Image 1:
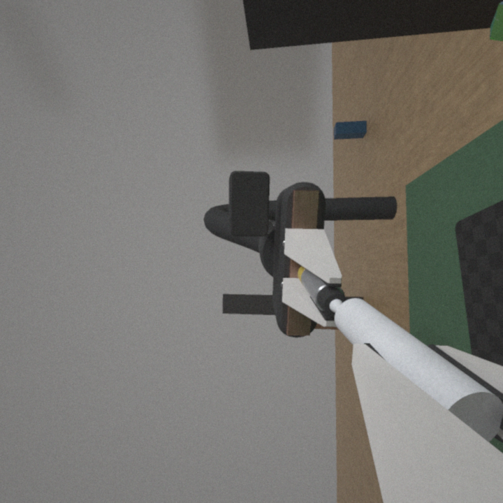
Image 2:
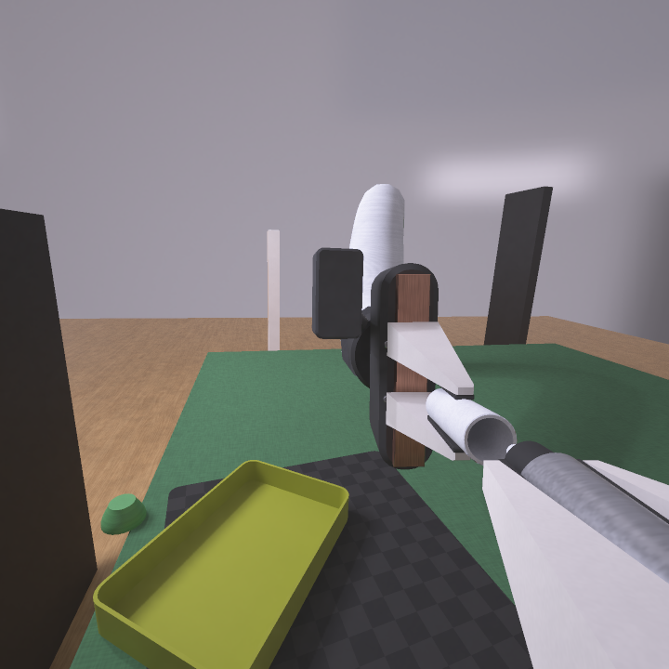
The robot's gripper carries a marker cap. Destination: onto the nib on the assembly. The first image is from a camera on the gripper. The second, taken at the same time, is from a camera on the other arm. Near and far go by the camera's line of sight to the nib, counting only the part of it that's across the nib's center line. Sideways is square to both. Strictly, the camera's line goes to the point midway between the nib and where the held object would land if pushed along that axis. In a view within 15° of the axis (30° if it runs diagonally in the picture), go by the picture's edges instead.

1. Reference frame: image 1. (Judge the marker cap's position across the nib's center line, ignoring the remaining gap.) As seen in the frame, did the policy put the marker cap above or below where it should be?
Above
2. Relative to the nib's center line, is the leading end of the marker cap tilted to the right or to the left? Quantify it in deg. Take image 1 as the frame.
7° left
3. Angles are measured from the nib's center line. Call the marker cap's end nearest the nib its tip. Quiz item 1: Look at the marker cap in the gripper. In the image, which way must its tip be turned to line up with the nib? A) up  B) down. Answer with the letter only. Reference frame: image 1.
B
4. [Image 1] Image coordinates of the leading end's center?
(352, 316)
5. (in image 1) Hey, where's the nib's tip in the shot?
(341, 311)
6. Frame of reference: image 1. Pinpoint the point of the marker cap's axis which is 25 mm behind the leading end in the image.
(391, 351)
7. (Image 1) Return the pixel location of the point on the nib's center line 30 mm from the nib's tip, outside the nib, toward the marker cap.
(371, 346)
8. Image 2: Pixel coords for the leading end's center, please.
(490, 440)
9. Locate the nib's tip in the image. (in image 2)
(513, 451)
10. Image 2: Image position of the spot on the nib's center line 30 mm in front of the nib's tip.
(470, 412)
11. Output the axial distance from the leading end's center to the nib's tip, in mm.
9.7
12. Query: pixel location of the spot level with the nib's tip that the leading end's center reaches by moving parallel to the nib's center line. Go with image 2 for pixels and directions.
(506, 455)
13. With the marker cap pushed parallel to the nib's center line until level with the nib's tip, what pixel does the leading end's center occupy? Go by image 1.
(344, 307)
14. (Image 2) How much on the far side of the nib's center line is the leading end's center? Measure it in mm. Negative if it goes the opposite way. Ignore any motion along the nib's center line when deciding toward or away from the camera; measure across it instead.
-0.6
